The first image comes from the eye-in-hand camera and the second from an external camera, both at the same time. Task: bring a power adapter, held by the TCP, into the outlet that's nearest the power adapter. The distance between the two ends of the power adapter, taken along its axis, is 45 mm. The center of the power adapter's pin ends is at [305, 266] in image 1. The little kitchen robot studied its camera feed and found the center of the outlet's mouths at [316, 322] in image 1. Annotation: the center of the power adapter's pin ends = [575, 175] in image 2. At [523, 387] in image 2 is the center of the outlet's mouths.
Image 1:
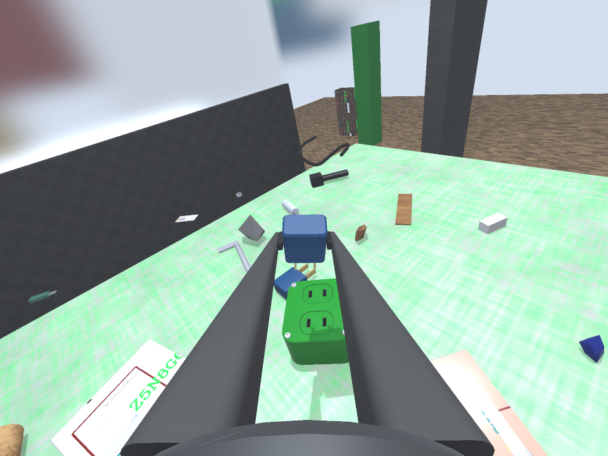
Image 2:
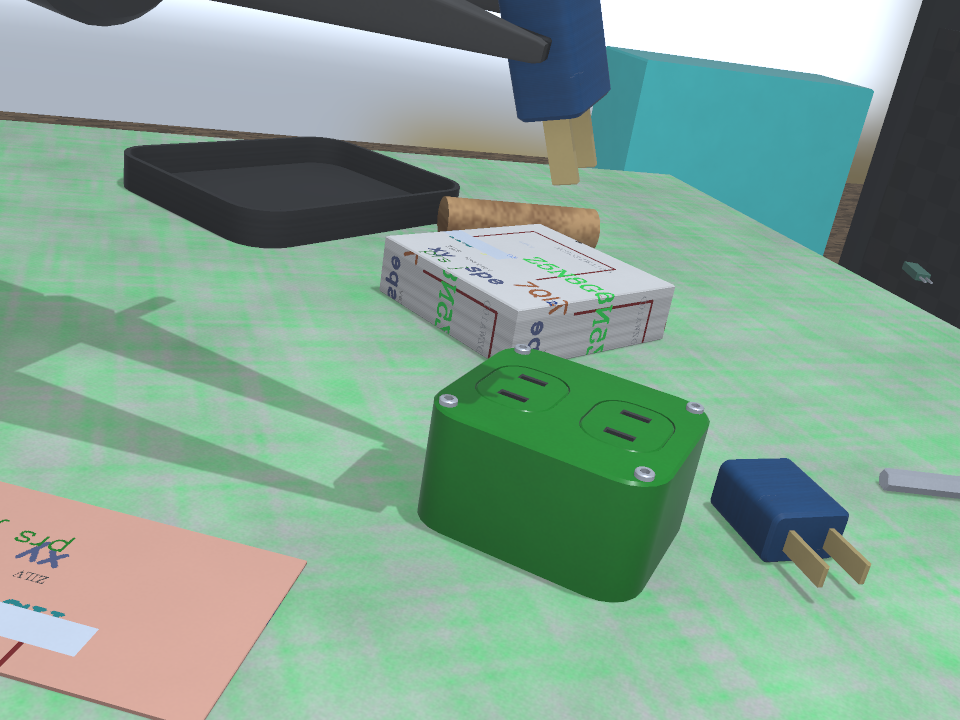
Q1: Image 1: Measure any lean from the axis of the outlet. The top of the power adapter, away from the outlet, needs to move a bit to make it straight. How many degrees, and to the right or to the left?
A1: 7° to the left
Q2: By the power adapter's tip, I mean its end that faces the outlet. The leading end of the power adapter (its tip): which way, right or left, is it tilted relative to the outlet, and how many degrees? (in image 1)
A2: Left, 7°
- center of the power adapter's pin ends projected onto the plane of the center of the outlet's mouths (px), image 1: [318, 318]
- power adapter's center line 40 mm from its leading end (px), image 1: [304, 229]
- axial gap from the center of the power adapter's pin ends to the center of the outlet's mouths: 0.0577 m
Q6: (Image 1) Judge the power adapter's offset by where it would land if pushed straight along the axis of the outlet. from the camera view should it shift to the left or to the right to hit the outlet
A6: to the left
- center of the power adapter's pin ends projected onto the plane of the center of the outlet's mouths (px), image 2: [532, 393]
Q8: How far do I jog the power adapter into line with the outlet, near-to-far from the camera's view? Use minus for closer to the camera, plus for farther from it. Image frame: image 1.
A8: -2.9 mm
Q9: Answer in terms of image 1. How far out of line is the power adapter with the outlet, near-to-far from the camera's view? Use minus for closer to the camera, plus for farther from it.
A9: +2.9 mm
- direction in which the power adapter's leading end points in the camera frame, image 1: [0.01, 0.62, 0.78]
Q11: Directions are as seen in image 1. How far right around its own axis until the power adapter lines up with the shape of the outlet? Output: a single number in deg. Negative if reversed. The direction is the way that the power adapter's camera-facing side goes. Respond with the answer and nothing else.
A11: -2
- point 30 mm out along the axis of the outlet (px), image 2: [543, 280]
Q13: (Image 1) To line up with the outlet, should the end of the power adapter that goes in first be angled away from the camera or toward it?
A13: toward
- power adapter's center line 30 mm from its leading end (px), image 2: [556, 45]
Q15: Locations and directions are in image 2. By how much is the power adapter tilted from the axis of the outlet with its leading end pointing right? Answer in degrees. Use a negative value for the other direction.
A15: 19
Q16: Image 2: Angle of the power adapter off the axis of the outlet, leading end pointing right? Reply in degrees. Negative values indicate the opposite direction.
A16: 19
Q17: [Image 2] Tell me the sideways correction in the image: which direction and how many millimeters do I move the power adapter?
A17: Left, 2.6 mm
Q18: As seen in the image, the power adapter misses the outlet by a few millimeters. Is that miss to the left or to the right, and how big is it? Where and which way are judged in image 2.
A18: To the right, 2.6 mm
